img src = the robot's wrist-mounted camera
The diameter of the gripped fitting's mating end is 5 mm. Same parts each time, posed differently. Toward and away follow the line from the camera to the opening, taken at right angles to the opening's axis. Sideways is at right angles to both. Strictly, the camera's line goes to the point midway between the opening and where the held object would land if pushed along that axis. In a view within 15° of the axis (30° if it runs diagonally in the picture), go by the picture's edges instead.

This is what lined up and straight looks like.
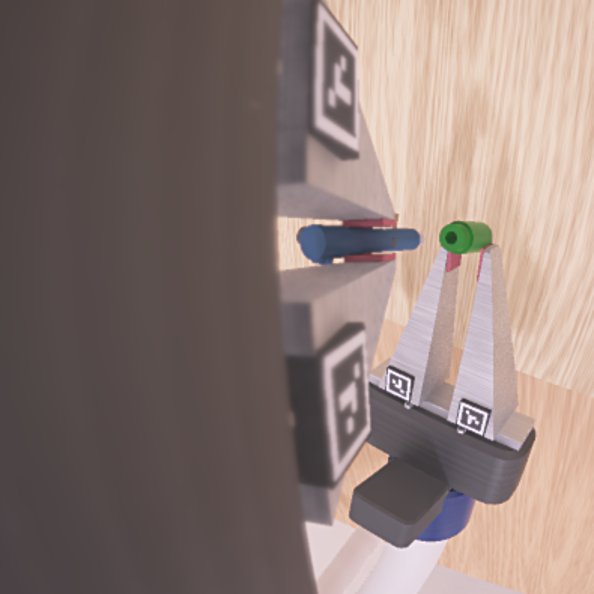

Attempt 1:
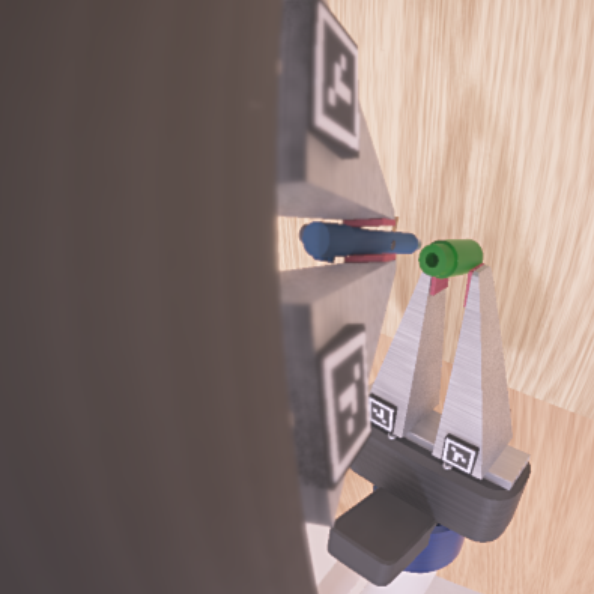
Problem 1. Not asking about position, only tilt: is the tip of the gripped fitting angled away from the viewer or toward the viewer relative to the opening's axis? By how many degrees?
Away, 4.3°
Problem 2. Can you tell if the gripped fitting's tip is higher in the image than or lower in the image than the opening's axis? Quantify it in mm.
Higher, 6.5 mm
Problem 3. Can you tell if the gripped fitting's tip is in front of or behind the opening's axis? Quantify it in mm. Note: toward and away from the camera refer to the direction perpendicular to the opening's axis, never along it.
Behind, 5.4 mm
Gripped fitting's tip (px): [416, 243]
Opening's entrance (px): [432, 260]
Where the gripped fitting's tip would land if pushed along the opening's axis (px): [418, 243]
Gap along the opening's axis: 1.5 mm

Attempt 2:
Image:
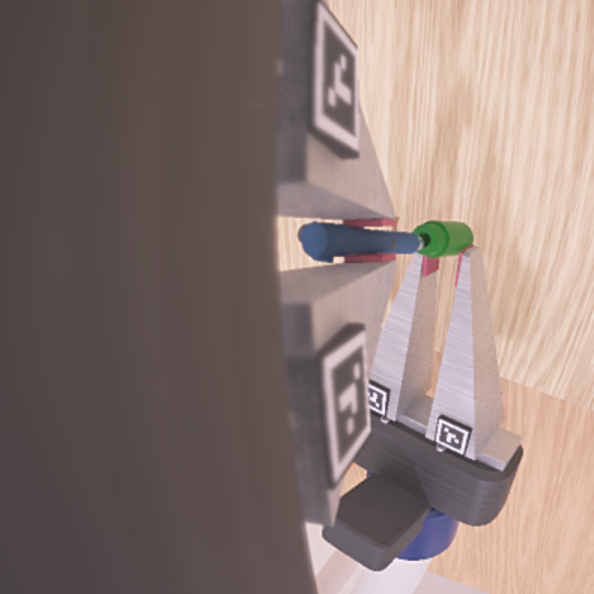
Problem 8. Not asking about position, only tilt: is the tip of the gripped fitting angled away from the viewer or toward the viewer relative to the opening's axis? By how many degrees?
Away, 1.2°
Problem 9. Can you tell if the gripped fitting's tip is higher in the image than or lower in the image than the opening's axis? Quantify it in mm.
Lower, 1.4 mm
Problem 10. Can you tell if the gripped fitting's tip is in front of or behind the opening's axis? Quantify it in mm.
Behind, 0.2 mm
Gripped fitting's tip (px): [417, 243]
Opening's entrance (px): [424, 239]
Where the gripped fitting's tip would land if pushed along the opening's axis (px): [423, 243]
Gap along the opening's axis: 4.5 mm

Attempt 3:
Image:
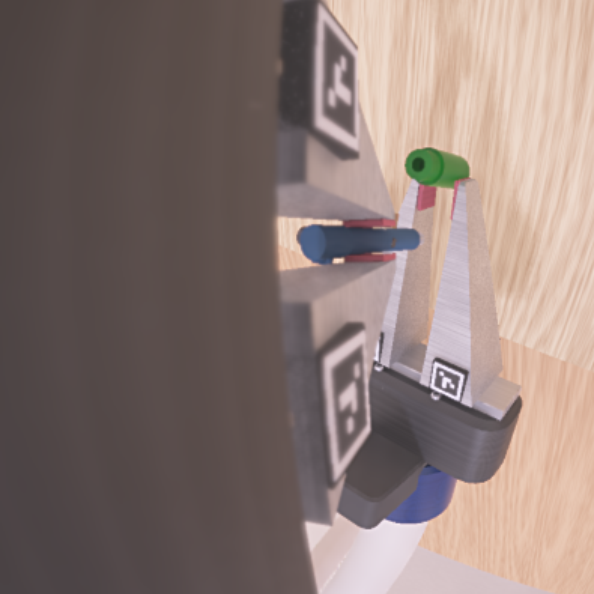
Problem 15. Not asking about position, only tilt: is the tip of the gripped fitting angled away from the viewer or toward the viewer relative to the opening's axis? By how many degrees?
Away, 0.4°
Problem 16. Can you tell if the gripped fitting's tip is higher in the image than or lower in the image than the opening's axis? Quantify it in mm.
Lower, 27.6 mm
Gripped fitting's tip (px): [419, 238]
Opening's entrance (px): [418, 164]
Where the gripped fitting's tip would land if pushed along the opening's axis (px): [419, 238]
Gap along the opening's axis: 0.2 mm

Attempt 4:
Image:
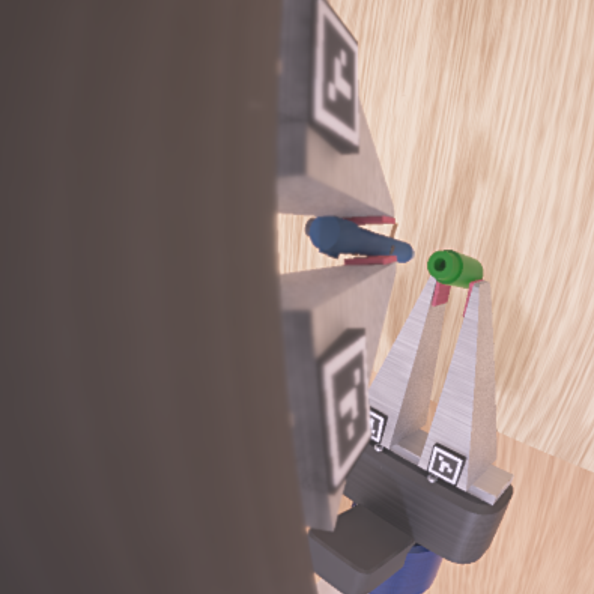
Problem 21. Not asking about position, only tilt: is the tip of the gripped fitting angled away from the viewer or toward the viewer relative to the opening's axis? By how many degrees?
Away, 8.1°
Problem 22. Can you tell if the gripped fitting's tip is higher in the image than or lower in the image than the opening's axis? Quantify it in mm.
Higher, 0.6 mm
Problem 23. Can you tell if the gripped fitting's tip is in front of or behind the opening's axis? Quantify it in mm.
Behind, 3.3 mm
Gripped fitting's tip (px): [409, 254]
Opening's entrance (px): [439, 264]
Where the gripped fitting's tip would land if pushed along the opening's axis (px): [433, 261]
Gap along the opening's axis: 19.4 mm

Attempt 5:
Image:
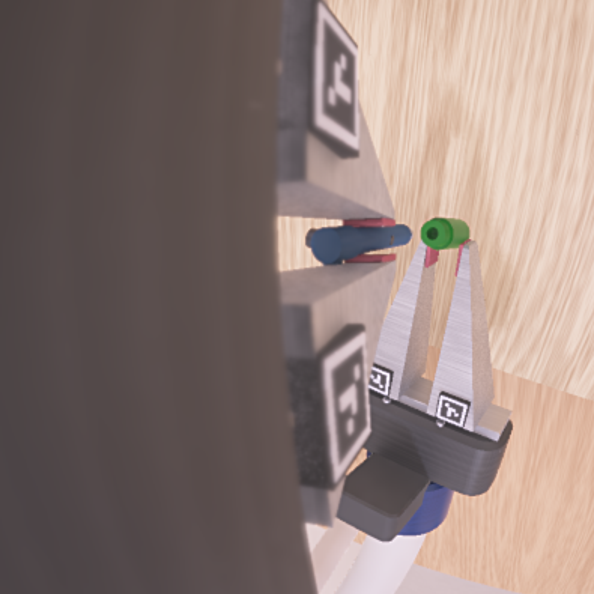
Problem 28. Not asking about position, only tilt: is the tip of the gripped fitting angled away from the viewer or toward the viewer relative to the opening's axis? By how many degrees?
Away, 4.0°
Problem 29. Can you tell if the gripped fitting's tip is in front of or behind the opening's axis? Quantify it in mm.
In front, 2.3 mm
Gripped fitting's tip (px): [407, 233]
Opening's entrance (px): [432, 233]
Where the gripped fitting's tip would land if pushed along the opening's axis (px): [437, 233]
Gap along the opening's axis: 29.2 mm

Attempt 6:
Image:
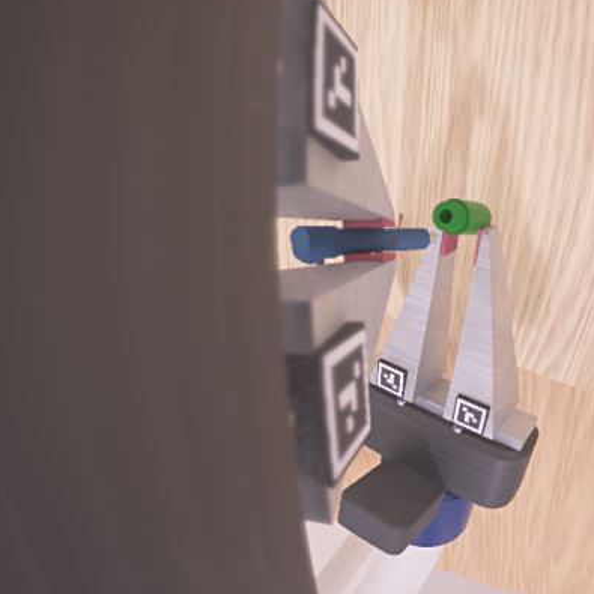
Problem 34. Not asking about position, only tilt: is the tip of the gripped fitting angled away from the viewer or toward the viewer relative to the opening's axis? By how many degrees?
Toward, 11.8°
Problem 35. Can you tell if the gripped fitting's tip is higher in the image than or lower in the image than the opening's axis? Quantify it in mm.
Lower, 8.3 mm
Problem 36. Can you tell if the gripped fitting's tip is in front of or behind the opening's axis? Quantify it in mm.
In front, 0.8 mm
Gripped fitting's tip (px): [432, 238]
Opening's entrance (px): [445, 216]
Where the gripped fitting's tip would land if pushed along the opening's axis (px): [447, 237]
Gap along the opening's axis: 12.2 mm

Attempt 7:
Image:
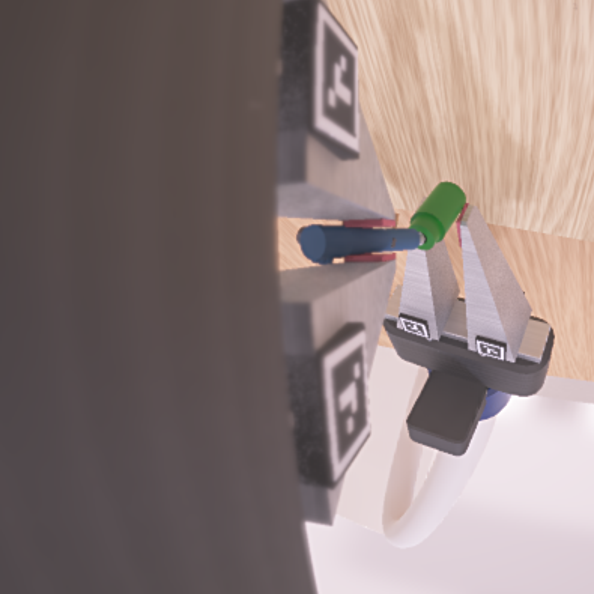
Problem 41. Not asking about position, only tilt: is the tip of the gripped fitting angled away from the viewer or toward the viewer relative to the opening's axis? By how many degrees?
Away, 26.5°
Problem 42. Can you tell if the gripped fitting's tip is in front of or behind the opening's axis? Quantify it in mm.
In front, 1.9 mm
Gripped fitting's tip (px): [419, 238]
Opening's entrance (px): [420, 237]
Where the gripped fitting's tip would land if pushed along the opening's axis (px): [421, 234]
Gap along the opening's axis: 2.6 mm
